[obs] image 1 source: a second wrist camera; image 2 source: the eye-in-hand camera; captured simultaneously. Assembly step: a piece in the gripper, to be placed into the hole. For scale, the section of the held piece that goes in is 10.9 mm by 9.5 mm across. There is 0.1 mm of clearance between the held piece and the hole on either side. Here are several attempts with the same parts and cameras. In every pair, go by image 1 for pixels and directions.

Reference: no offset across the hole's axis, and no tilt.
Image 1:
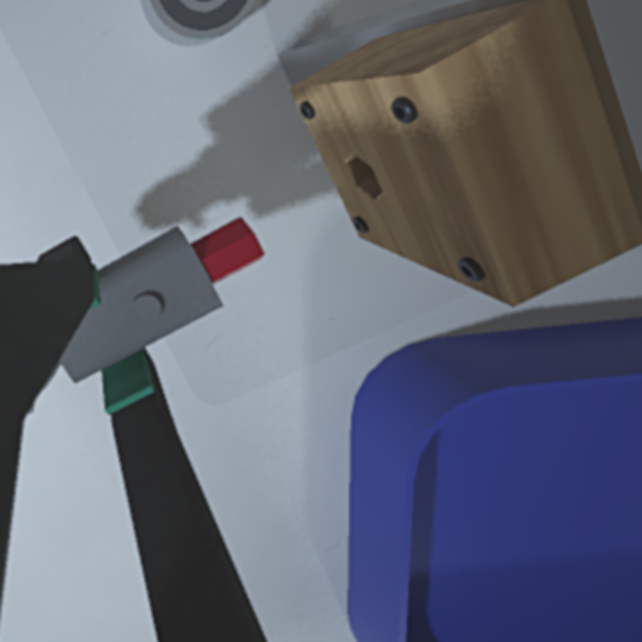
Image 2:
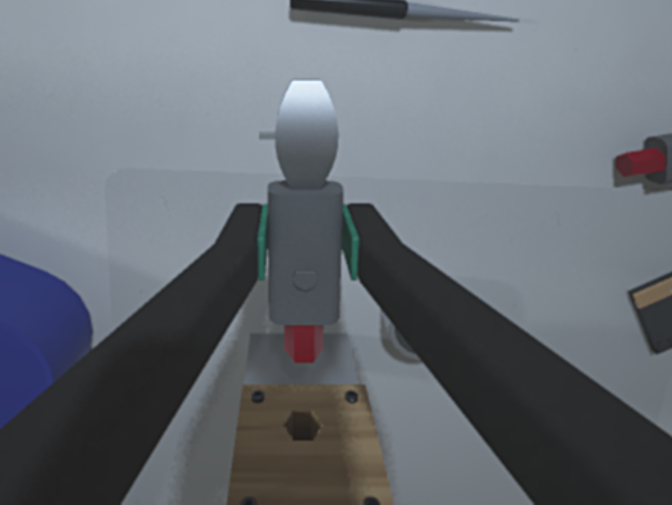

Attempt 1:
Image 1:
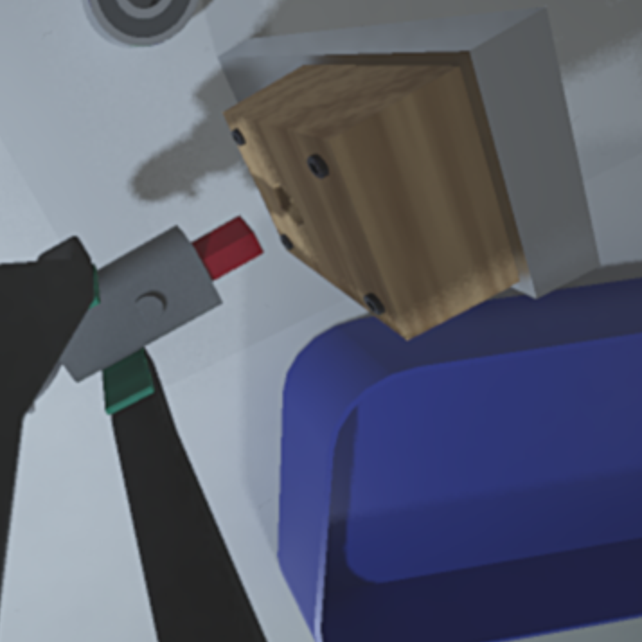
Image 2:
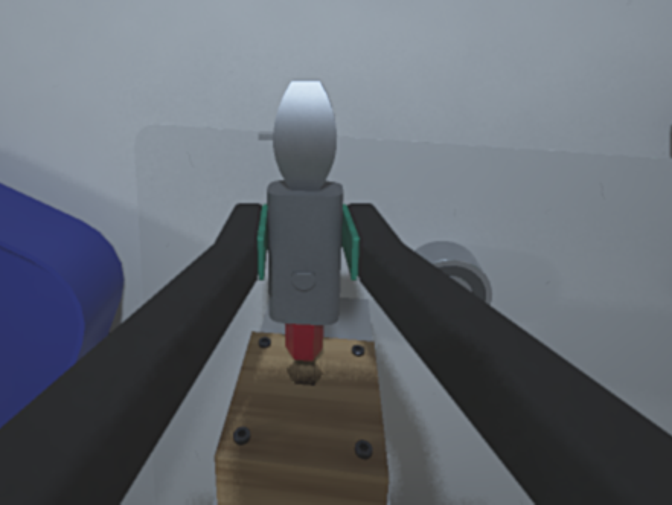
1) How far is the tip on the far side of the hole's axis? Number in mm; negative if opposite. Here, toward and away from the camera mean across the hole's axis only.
-2.7
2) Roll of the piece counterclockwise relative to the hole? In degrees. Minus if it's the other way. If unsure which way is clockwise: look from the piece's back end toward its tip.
+2
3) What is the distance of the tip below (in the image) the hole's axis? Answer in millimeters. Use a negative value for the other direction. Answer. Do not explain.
+1.7
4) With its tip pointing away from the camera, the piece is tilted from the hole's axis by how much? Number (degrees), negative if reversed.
0
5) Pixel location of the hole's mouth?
(287, 205)
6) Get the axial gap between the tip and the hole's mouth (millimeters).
10.6

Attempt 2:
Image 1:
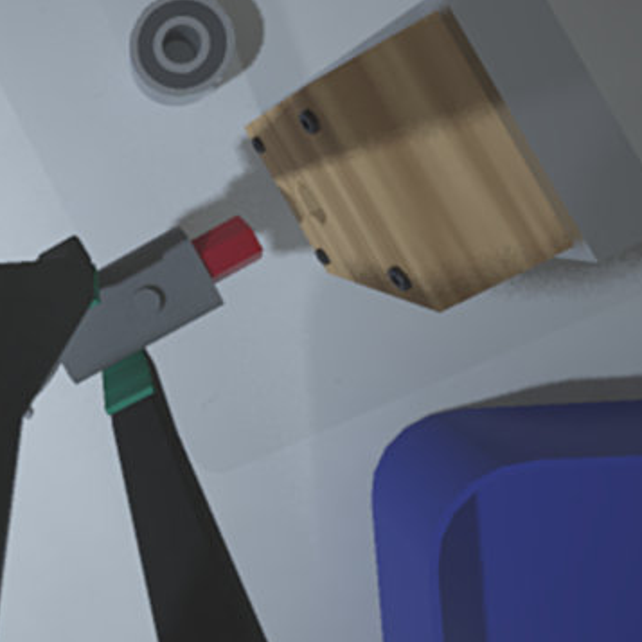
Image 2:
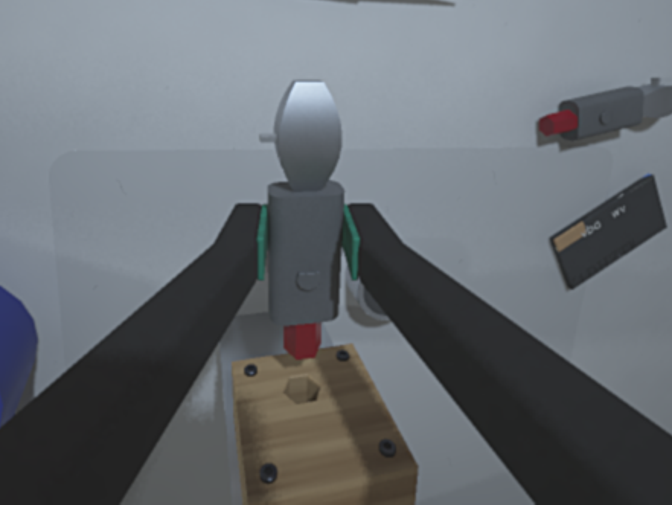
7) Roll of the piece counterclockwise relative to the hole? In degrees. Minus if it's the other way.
-4
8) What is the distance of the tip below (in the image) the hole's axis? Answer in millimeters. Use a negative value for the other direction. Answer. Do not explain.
+0.1
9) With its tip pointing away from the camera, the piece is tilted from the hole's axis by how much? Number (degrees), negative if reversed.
+2
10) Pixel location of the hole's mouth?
(309, 203)
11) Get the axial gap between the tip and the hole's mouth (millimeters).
14.0

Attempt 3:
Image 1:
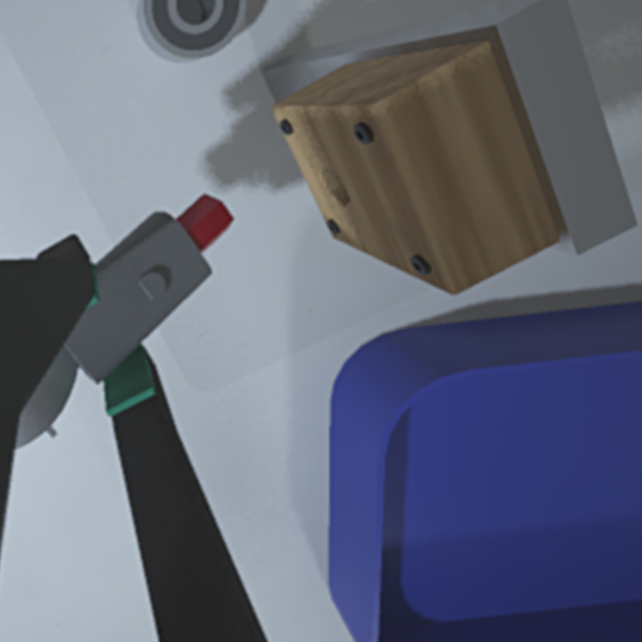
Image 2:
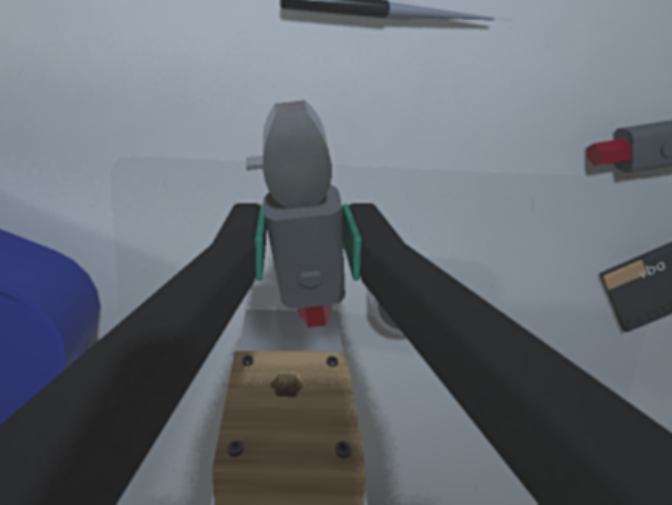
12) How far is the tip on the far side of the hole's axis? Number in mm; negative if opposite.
-3.1
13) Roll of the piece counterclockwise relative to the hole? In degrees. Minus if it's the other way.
+2
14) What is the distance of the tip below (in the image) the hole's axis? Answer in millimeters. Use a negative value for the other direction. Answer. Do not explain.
-8.4
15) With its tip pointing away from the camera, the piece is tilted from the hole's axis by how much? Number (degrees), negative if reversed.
+18
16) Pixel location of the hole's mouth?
(334, 186)
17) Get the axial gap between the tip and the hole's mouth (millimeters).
26.8

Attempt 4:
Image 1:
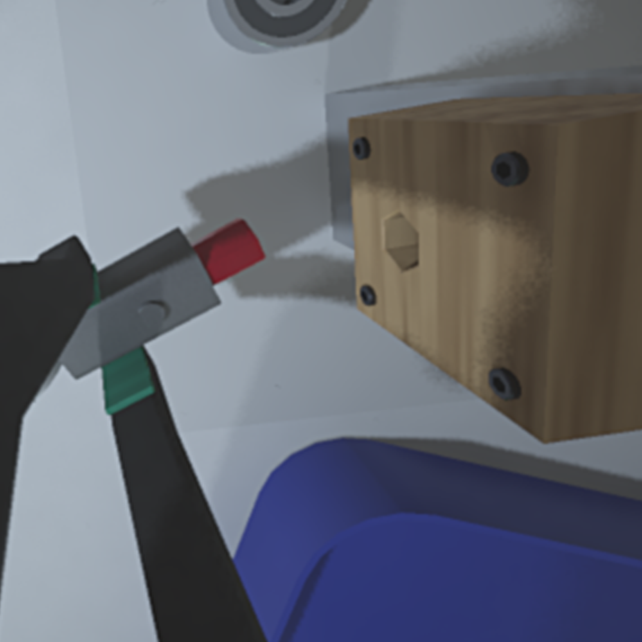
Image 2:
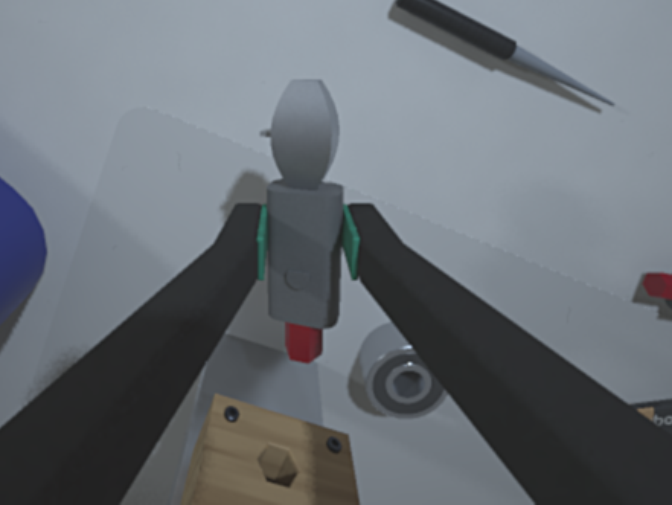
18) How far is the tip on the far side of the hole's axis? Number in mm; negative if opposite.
+16.4
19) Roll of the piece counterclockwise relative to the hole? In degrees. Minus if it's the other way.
-17
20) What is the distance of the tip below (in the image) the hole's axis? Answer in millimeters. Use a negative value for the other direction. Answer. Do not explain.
-5.5
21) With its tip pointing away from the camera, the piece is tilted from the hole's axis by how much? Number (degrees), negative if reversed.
-7
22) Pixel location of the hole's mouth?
(399, 242)
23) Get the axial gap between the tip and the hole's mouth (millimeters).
20.0
